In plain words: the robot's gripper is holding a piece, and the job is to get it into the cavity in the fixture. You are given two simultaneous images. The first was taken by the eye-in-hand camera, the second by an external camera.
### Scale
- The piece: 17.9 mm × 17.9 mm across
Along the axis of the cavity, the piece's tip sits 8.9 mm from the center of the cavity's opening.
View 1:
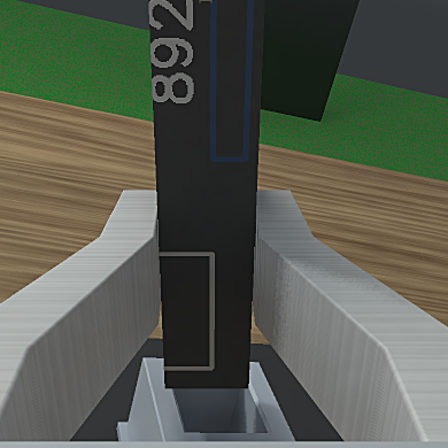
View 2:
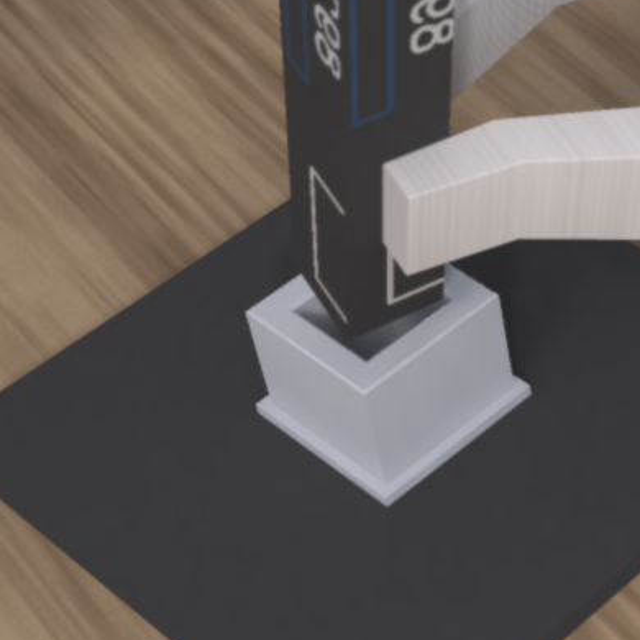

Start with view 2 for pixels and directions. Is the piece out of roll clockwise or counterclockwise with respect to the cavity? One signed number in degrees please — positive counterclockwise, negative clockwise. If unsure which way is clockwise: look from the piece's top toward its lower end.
-13.4

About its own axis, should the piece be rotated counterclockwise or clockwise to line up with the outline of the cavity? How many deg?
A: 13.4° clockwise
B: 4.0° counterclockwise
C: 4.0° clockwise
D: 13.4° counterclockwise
D

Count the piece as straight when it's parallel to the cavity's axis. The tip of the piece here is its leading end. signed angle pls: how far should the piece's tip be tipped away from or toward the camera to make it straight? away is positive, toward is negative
-11.6°

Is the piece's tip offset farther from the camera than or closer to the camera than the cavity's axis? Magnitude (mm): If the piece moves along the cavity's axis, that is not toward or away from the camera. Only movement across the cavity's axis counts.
4.9 mm closer

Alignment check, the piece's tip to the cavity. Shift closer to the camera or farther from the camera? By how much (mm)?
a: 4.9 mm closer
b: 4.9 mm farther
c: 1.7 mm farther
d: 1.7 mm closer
b
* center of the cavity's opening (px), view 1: (217, 400)
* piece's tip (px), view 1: (206, 362)
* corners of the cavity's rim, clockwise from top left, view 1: (170, 372), (244, 374), (268, 430), (186, 430)
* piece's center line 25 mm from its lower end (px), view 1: (206, 267)
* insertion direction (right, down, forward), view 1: [-0.23, 0.87, 0.44]
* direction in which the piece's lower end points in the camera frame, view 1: [0.00, 0.87, 0.50]
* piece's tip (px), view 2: (369, 282)
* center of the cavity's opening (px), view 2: (371, 302)
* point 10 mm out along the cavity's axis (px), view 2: (362, 258)
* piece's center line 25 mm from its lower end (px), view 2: (367, 186)
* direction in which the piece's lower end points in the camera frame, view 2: [-0.15, 0.56, 0.82]
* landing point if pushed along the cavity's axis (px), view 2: (377, 320)
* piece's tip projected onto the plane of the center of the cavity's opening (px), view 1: (197, 393)

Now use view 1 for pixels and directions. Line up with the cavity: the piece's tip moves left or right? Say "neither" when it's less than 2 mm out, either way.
right

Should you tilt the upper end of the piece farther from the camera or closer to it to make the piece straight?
farther

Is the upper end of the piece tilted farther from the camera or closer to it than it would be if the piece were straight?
closer
